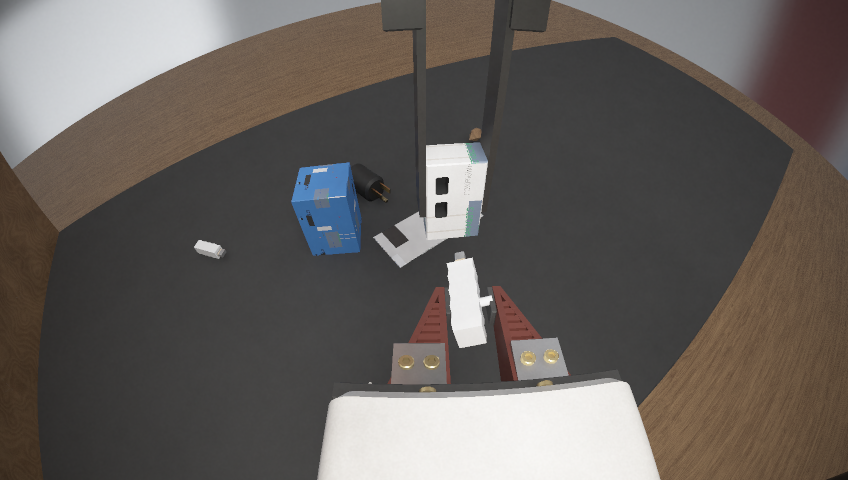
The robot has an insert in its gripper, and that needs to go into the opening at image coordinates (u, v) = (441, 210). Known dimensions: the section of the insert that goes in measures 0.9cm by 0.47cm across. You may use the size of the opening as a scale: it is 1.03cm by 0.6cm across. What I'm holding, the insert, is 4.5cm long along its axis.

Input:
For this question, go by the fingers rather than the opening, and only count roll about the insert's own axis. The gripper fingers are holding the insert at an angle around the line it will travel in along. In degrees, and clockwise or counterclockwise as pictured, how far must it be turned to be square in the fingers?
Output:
16 degrees, clockwise
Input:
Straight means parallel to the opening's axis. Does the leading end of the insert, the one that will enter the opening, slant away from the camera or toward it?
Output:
away
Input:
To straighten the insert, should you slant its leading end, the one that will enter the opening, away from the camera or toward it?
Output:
toward
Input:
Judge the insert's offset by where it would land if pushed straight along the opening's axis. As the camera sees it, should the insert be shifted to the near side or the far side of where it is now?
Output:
the near side
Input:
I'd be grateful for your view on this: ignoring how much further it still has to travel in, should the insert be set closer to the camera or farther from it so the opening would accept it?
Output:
closer
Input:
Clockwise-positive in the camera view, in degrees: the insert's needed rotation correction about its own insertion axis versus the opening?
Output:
15°
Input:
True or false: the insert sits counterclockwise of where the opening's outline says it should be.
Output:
True.
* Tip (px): (461, 259)
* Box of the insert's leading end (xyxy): [454, 251, 467, 266]
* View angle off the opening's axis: 44 degrees
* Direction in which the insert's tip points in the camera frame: [0.00, -0.60, 0.80]
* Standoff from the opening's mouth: 22.6 mm
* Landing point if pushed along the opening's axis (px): (452, 224)
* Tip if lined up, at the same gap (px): (448, 245)
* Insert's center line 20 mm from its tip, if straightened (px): (469, 295)
